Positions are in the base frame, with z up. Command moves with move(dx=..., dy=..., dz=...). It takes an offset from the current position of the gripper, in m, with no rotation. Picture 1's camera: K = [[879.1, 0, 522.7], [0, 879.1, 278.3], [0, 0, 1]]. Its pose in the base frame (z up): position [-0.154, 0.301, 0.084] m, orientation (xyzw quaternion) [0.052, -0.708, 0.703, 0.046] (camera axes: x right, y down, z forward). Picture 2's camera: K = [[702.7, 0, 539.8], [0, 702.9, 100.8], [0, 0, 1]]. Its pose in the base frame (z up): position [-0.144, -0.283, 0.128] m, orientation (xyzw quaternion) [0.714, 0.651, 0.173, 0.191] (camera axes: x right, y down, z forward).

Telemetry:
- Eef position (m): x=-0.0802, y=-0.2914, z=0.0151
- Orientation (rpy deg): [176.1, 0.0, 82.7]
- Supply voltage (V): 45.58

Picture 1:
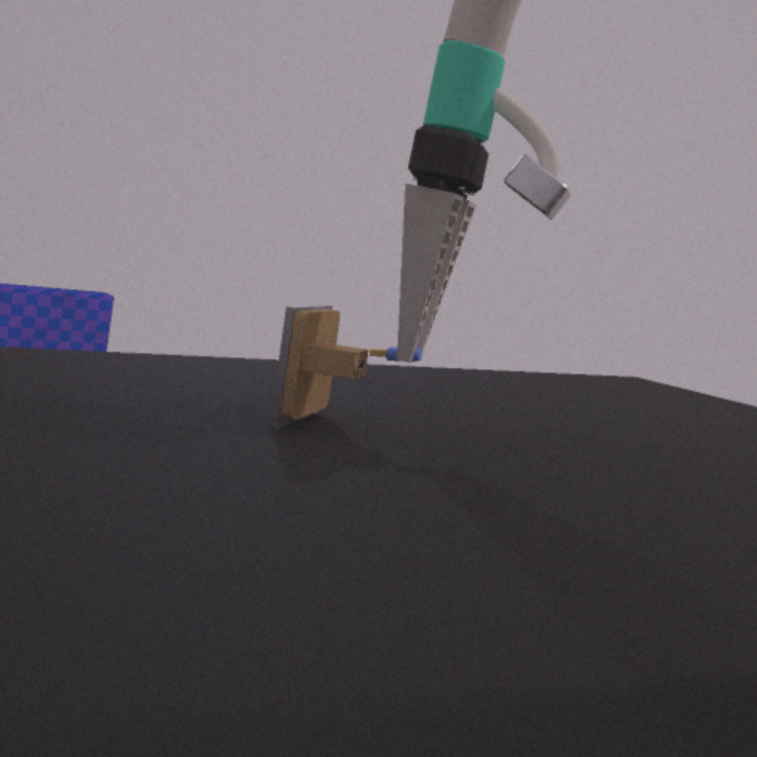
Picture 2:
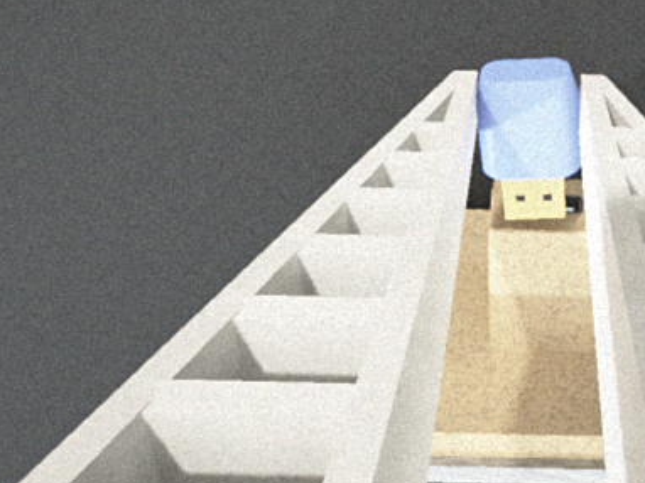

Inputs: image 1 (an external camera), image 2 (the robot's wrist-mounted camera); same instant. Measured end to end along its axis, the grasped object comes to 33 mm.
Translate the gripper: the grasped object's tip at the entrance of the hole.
move(dx=0.0052, dy=0.0028, dz=-0.0088)
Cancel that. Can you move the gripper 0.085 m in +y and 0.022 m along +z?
move(dx=0.0000, dy=0.0850, dz=0.0220)
